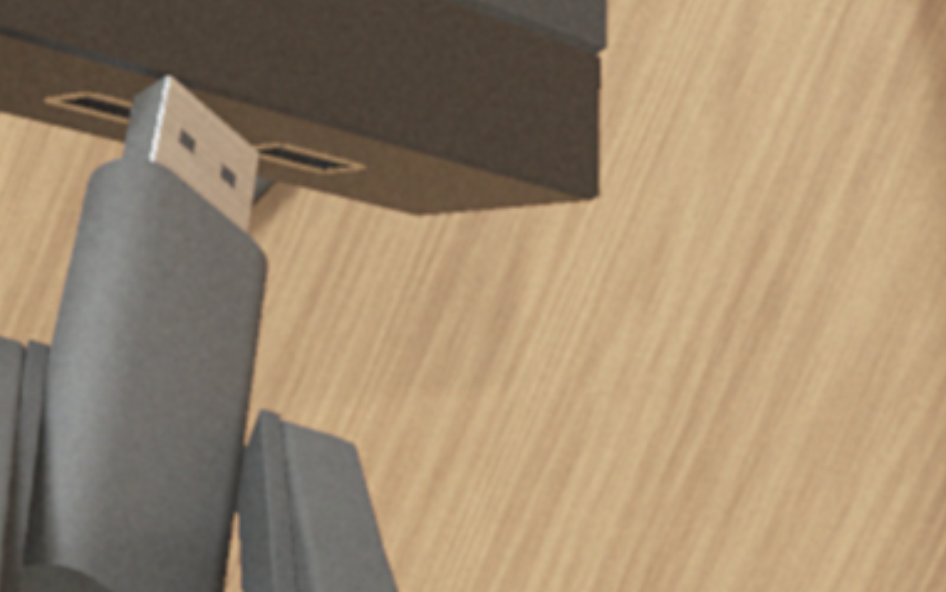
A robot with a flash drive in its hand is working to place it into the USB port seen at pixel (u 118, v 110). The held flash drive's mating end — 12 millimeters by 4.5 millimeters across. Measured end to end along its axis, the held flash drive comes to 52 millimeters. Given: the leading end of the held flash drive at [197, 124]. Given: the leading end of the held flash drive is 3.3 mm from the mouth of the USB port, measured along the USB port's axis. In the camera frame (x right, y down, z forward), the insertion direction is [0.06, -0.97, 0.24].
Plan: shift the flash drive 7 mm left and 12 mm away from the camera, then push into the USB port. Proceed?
No. Swing the flash drive's back end 6 deg right and 33 deg away from the camera, pivoting on its tip. Twist it 2 deg clockwise, as seen from its back end. Then make that move, and slide it straight in.
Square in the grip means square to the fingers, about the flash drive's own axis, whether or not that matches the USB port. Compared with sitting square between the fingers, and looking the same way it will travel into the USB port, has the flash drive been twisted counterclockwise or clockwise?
clockwise
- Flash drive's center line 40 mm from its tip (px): [131, 492]
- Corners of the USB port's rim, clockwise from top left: [54, 100], [88, 94], [181, 119], [146, 124]
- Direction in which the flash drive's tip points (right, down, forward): [0.15, -0.67, 0.73]
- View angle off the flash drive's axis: 45 deg
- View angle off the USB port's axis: 78 deg
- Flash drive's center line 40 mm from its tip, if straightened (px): [171, 585]
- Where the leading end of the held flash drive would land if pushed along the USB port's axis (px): [199, 87]
